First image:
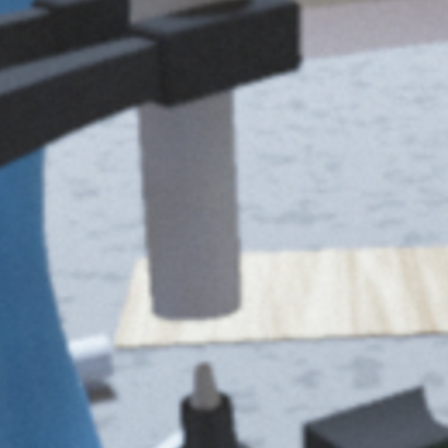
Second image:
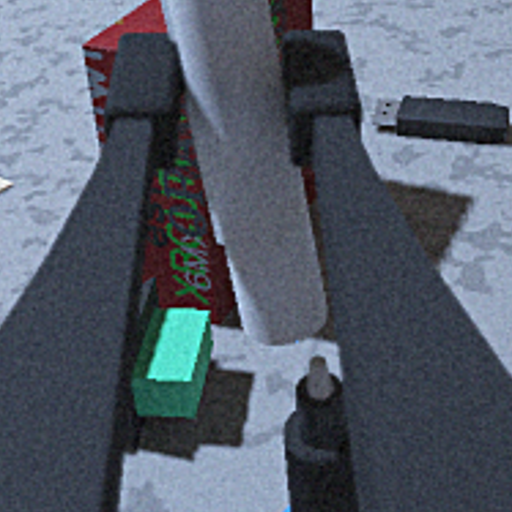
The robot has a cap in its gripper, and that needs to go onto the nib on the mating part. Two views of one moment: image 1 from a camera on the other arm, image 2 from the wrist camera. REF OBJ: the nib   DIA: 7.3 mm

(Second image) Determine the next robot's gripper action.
Tilt the cap's top 6 deg right and 5 deg closer to the camera, pivoting on its lower end. Shift the cap 3.9 mm right and 2.4 mm closer to the camera. Then push it straight on.
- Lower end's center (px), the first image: (197, 310)
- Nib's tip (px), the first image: (203, 366)
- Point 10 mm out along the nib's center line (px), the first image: (197, 289)
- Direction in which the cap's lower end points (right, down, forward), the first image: [0.02, 0.92, 0.40]
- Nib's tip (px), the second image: (318, 361)
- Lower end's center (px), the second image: (285, 319)
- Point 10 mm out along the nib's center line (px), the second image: (314, 302)
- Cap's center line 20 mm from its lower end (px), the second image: (257, 189)
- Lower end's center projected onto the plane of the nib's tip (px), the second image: (288, 350)
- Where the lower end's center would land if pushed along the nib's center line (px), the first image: (200, 350)
